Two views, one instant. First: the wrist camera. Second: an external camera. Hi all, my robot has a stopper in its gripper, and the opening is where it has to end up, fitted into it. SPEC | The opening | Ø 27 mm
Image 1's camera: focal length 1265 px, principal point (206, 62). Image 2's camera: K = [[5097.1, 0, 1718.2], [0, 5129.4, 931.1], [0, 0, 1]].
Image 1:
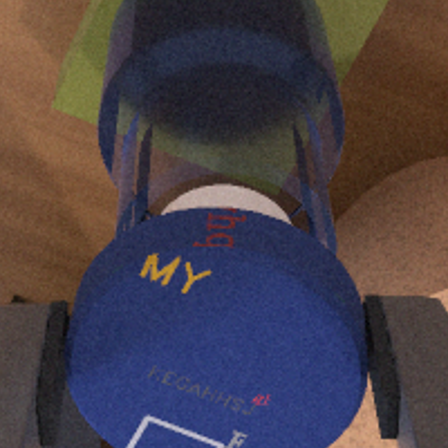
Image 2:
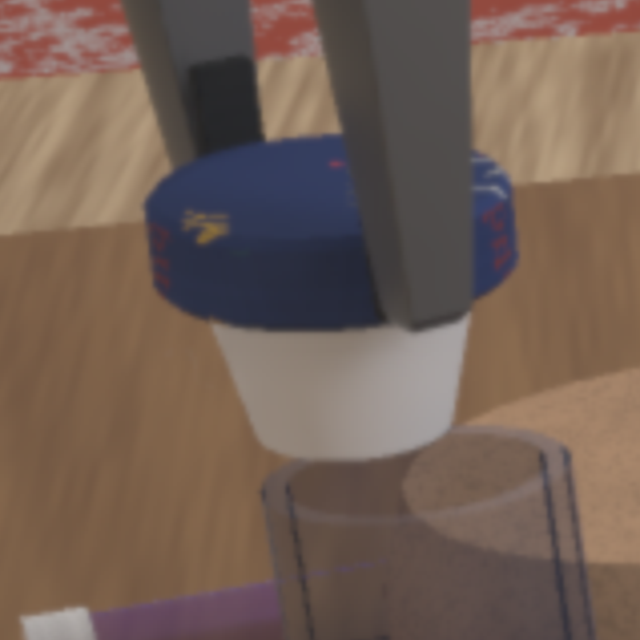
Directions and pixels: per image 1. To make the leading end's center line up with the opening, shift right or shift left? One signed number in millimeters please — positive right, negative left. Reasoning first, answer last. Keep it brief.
Leading end at (224, 245), opening at (225, 252)
Gap along the axis ≈ 6.7 mm
Pushed straight in, it lands at (223, 217)
Its miss has a component of 0.7 px left
Scale that way ≈ 6.98 px/mm
Offset = 0.7 / 6.98 = 0.1 mm
Answer: 0.1
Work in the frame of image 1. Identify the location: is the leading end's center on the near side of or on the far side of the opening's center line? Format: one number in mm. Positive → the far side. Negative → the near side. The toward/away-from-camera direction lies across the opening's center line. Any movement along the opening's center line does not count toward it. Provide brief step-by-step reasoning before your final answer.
Image 1: leading end at (224, 245), opening at (225, 252)
Image 2: leading end at (354, 426), opening at (416, 473)
Let g be the gap along the axis, d the offset away from image 1's camera, and s the offset to the right in image 1
s ≈ -0.1 mm
In image 1 it looks -1.0 mm out along the axis: 0.58 g + 0.82 d = -1.0
In image 2 it looks 5.6 mm out along the axis: 0.95 g + 0.12 d + 0.28 s = 5.6
Solving: g = 6.7 mm, d = -5.9 mm
Answer: -5.9
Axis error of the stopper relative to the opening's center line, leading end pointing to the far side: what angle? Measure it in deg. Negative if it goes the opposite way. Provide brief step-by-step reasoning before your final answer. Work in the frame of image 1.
If it were straight, the stopper would be seen about 35° from end-on
It's seen about 36° from end-on
Its tail end leans 36 - 35 = 1° to the far side, so its leading end points to the near side
Answer: -1
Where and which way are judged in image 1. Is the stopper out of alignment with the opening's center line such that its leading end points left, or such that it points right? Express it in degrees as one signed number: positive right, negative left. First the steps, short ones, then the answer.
Leading end at (224, 245)
20 mm back along its center line: (217, 341)
If it were straight, that would be at (227, 339)
The difference has a component of 10.2 px left
At about 8.11 px/mm, that's 10.2 / 8.11 = 1.3 mm
Its tail end leans asin(1.3 / 20) = 4° that way, so its leading end points right
Answer: 4
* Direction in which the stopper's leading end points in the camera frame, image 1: [0.06, -0.47, 0.88]
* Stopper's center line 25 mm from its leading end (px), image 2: (329, 195)
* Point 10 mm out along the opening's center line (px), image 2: (402, 382)
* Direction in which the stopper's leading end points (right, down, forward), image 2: [-0.01, 0.90, 0.44]
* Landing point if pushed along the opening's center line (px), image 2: (364, 487)
